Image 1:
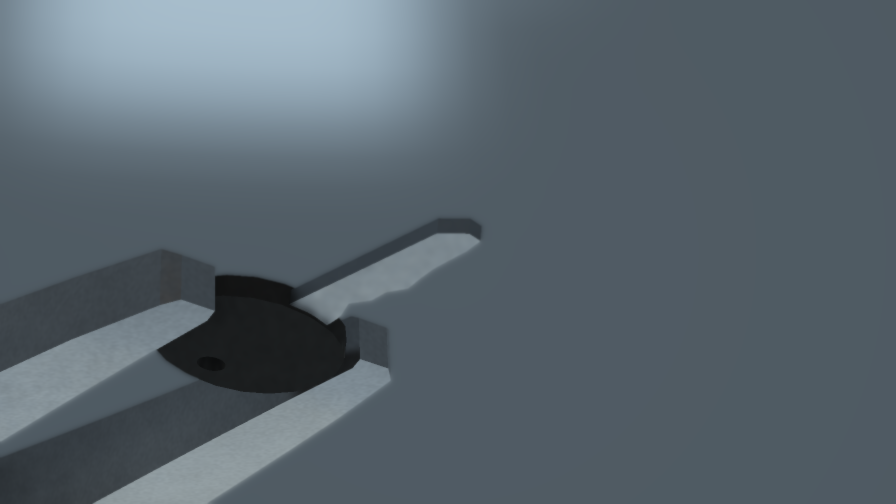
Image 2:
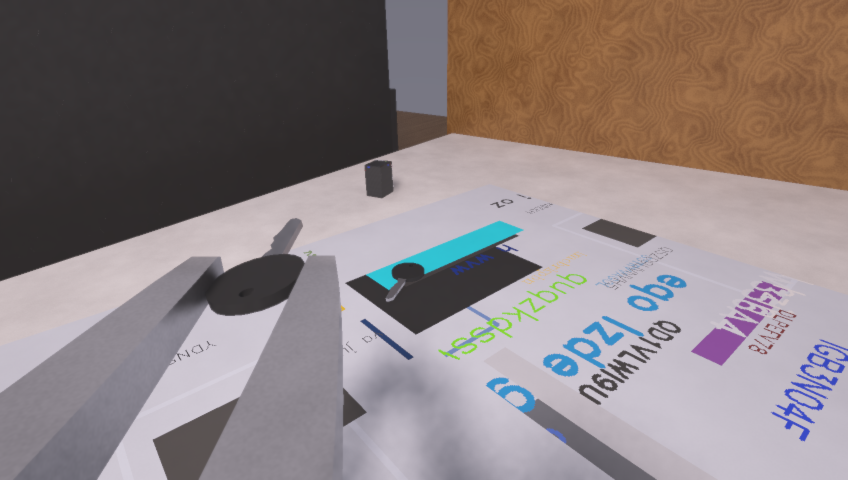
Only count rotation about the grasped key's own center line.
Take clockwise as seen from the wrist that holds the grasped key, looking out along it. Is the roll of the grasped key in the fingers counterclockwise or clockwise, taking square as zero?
Counterclockwise
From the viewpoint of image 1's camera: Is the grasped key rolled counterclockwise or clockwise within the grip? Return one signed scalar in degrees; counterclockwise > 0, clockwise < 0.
-9.9
